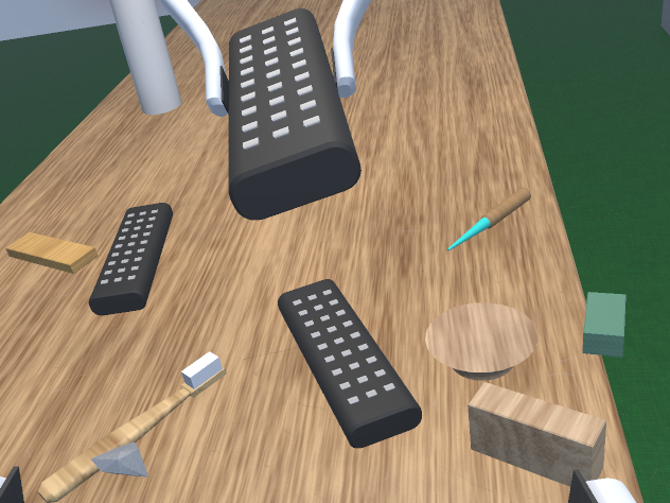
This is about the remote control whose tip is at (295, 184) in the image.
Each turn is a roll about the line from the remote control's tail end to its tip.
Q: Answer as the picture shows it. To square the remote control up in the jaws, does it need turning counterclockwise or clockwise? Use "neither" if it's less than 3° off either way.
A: Clockwise
